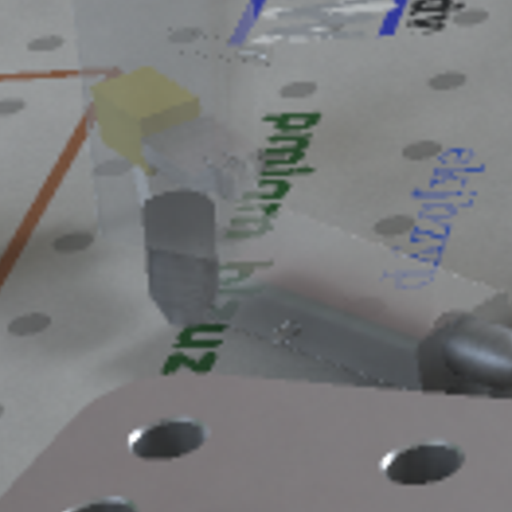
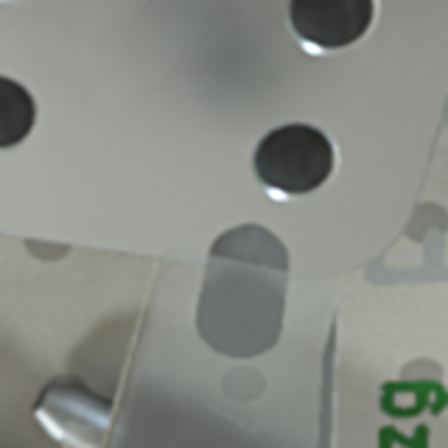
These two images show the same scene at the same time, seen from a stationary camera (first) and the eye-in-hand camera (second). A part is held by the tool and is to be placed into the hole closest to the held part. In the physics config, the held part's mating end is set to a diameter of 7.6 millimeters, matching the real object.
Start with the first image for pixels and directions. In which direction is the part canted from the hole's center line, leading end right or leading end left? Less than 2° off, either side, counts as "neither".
left
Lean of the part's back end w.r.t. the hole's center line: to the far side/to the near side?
near side
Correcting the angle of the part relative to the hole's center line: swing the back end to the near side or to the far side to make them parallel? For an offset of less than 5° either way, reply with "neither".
neither
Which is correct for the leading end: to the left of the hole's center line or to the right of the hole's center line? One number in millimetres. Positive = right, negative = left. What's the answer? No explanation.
4.6
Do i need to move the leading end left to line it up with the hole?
yes
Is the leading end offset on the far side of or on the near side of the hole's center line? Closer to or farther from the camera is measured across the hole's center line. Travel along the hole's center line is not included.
near side
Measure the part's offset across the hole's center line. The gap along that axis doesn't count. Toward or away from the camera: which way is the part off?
Toward the camera
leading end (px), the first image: [186, 317]
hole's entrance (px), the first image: [168, 437]
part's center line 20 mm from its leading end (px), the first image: [174, 152]
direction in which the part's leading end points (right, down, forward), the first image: [0.00, 0.87, 0.50]
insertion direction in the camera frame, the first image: [0.12, 0.87, 0.48]
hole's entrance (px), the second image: [295, 162]
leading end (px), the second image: [251, 242]
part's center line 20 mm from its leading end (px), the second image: [231, 367]
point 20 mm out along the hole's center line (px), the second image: [307, 267]
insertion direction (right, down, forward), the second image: [0.01, -0.56, 0.83]
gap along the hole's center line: 15.0 mm
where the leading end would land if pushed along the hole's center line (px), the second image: [246, 164]
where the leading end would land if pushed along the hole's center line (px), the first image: [211, 435]
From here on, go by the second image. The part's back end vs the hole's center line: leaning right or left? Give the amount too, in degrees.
left, 7°
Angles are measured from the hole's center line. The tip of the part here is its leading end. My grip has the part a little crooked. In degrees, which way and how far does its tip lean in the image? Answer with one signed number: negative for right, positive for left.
-7°
